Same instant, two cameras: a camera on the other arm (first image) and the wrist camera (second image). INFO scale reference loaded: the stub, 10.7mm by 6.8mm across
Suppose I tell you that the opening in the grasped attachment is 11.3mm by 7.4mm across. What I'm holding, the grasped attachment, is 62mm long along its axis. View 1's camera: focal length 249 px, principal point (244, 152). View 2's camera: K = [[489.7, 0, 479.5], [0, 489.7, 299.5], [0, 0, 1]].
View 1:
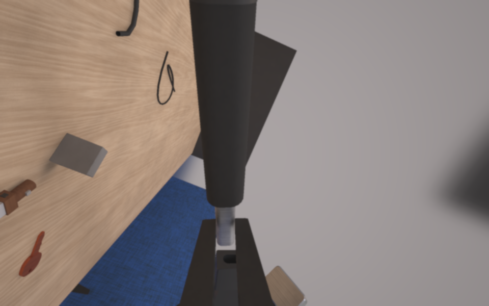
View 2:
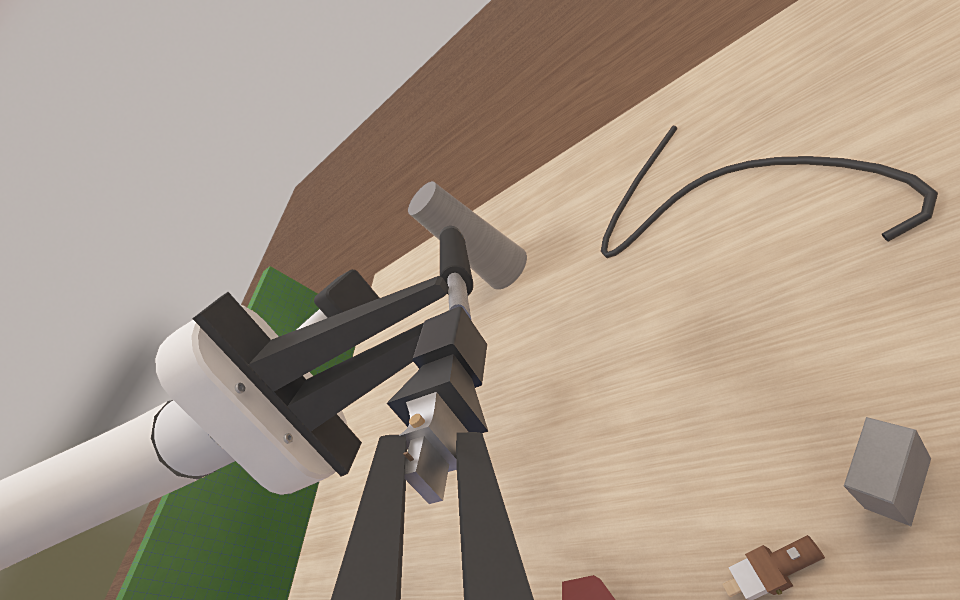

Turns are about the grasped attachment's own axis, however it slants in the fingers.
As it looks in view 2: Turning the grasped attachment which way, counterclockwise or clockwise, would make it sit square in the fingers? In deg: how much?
clockwise, 32°
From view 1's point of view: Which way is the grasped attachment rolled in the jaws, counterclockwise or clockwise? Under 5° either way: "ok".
clockwise
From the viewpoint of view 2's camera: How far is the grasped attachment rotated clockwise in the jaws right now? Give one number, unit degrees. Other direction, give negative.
-32
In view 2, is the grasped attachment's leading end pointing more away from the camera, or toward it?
away
